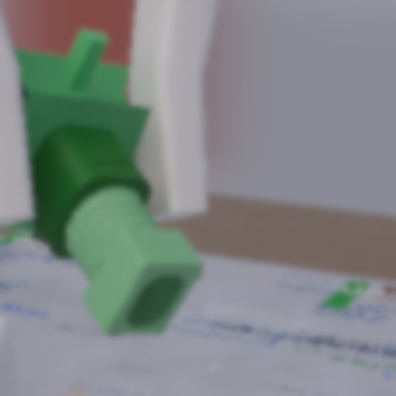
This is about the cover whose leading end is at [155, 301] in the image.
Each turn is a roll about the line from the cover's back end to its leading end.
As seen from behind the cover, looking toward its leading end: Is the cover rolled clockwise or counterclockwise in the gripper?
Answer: Counterclockwise
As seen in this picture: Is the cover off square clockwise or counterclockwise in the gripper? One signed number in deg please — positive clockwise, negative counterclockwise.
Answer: 9
